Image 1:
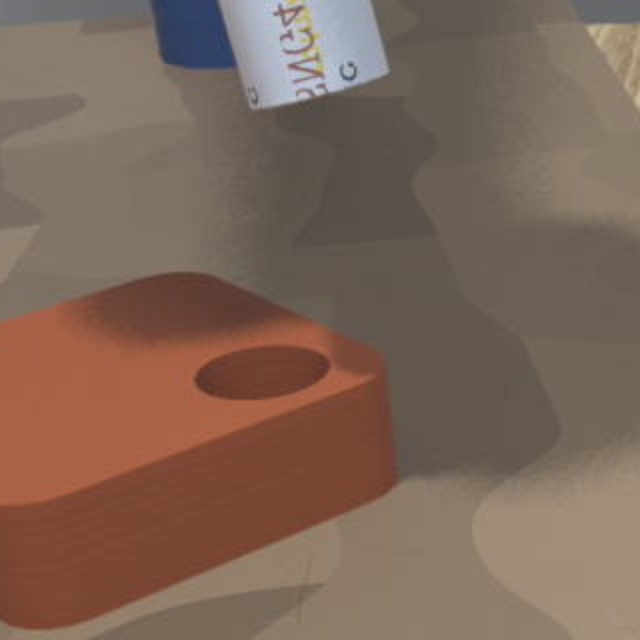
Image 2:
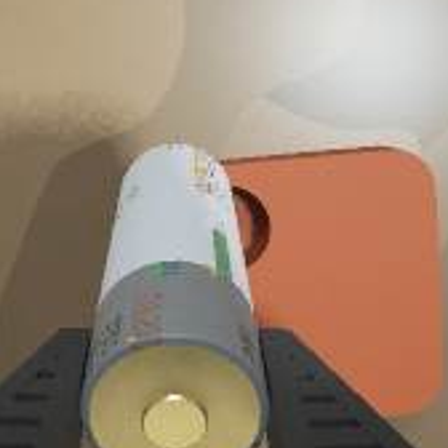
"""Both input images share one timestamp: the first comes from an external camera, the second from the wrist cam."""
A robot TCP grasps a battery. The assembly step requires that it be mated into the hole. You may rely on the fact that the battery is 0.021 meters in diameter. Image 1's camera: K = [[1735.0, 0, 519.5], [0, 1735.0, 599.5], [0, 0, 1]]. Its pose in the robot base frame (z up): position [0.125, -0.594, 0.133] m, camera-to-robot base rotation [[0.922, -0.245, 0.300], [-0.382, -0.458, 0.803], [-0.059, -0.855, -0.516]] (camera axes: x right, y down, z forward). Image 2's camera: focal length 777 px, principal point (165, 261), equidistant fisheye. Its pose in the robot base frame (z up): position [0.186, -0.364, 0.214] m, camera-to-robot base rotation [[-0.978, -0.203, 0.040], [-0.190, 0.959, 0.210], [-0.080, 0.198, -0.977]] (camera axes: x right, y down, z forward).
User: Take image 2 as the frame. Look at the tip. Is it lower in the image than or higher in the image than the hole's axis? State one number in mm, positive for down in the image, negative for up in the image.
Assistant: -14
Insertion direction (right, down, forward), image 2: [0.08, -0.20, 0.98]
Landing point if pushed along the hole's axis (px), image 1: (354, 381)
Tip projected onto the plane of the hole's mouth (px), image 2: (188, 174)
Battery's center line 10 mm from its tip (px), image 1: (301, 22)
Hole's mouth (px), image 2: (226, 229)
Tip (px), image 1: (320, 92)
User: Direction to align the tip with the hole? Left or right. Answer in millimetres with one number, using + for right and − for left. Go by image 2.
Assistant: 10
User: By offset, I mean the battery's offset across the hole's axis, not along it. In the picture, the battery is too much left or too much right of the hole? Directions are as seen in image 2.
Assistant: Too much left
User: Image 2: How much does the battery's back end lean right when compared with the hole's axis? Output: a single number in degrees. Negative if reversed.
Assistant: 4
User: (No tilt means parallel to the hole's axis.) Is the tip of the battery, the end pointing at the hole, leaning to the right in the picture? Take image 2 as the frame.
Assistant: No
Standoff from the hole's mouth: 46 mm
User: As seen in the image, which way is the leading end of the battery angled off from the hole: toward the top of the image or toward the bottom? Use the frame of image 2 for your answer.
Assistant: top
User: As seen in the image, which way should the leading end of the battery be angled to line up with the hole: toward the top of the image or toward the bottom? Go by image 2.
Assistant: bottom
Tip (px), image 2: (175, 196)
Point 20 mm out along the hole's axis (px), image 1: (245, 254)
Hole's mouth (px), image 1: (262, 371)
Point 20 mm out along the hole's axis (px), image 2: (226, 243)
